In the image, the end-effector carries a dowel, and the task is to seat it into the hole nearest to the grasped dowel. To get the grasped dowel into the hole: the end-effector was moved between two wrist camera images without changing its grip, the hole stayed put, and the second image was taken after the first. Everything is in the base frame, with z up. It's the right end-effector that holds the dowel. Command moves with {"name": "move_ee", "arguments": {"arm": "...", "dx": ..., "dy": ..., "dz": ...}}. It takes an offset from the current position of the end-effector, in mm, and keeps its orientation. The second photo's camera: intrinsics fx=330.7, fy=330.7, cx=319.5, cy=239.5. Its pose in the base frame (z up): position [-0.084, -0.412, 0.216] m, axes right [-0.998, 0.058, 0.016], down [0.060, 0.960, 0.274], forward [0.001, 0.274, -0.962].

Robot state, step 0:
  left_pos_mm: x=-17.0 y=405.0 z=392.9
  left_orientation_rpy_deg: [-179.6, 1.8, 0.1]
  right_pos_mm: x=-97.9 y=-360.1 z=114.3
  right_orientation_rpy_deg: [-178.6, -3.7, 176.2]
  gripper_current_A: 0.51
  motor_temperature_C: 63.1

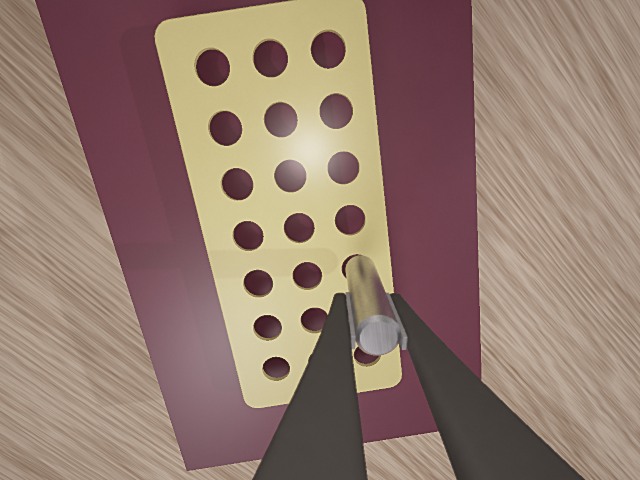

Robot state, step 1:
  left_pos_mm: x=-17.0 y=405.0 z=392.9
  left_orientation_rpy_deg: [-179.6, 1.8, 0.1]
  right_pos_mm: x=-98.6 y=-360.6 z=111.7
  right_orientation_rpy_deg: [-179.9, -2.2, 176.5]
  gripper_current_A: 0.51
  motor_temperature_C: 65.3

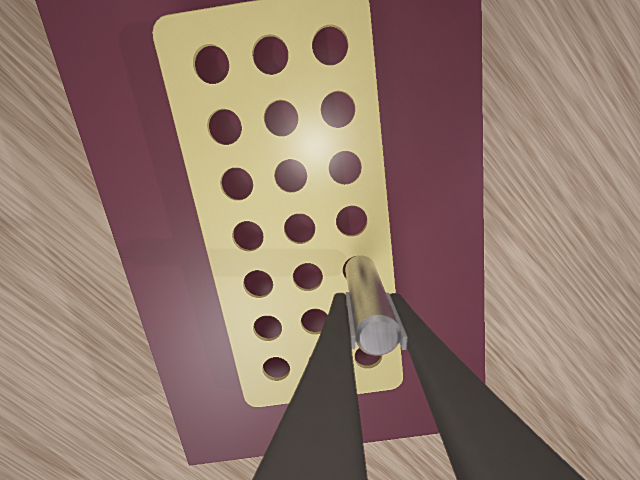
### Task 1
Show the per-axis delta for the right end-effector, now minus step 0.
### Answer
x=-0.7 y=-0.5 z=-2.6
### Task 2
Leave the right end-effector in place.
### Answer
{"name": "move_ee", "arguments": {"arm": "right", "dx": 0.0, "dy": 0.0, "dz": 0.0}}
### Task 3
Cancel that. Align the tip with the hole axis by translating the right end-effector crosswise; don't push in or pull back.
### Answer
{"name": "move_ee", "arguments": {"arm": "right", "dx": 0.3, "dy": 3.5, "dz": 0.0}}
